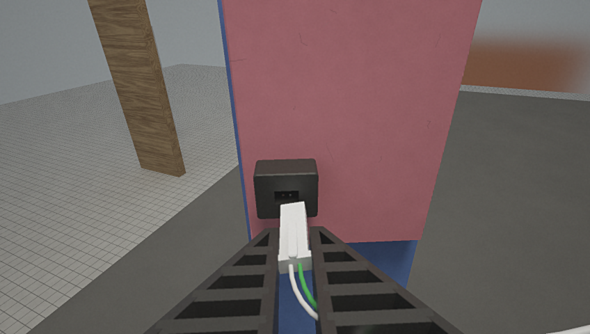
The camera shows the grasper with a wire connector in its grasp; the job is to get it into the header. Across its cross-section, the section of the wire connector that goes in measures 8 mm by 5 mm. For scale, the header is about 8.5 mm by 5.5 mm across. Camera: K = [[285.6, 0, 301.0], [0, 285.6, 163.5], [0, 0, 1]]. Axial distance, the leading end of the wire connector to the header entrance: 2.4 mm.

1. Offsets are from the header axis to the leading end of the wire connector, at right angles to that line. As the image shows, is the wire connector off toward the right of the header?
Yes
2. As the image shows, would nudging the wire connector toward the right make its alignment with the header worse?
Yes
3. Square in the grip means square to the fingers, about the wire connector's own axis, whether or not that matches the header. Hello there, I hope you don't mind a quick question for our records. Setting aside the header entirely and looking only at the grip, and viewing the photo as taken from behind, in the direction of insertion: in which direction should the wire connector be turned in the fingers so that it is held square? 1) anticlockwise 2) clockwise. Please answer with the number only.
2
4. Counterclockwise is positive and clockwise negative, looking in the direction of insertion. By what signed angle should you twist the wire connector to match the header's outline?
-8.4°
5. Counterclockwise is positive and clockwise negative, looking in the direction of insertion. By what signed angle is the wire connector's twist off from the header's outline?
+8.4°
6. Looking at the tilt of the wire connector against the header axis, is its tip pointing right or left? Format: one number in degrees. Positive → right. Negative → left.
0.2
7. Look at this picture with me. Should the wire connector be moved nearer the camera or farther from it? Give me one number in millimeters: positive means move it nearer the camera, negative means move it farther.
+3 mm
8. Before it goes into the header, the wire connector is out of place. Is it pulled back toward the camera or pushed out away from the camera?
Pushed out
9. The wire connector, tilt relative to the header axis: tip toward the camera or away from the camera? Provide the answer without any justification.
Toward
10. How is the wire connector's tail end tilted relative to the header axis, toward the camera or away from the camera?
Away
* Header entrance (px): [286, 197]
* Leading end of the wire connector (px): [293, 208]
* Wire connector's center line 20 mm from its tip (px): [294, 253]
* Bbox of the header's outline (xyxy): [274, 190, 299, 204]
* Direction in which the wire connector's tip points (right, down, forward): [-0.04, -0.52, 0.86]
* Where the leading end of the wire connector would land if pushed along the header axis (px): [293, 204]
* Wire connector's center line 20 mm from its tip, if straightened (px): [295, 251]
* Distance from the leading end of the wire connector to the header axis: 4 mm
